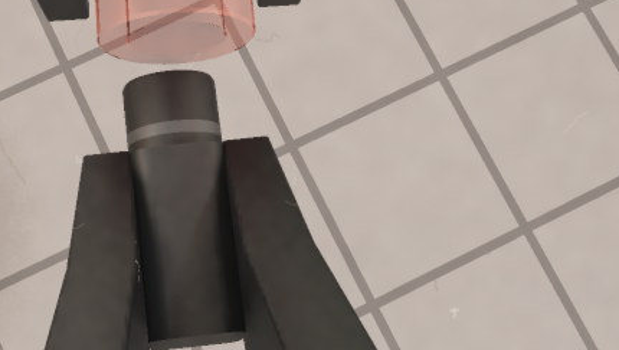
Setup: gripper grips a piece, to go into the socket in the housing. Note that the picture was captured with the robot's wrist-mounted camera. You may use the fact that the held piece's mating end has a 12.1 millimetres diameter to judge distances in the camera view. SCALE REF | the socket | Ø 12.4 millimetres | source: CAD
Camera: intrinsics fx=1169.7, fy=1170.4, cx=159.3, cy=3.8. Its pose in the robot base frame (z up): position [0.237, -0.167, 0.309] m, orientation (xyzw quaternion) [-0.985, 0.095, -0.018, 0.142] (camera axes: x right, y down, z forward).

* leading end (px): (168, 83)
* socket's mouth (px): (176, 39)
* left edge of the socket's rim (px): (128, 43)
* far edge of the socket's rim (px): (177, 55)
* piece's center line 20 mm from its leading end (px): (185, 237)
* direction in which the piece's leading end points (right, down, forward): [-0.10, -0.93, 0.35]
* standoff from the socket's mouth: 4 mm
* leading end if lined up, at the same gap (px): (178, 68)
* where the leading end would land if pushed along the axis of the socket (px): (166, 56)
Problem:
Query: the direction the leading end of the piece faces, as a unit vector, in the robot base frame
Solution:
[0.09, 0.99, -0.07]
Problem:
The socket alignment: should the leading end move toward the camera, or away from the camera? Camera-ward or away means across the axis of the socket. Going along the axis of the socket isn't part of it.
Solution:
toward
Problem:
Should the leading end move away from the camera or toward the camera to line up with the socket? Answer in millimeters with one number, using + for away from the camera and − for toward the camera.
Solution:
-6
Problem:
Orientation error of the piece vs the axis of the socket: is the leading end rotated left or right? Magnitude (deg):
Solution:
2 degrees left
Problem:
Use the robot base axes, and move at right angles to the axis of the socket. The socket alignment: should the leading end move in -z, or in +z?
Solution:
+z
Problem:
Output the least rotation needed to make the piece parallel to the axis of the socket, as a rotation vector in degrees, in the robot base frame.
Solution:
[-1, 0, -2]
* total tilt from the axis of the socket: 3 degrees
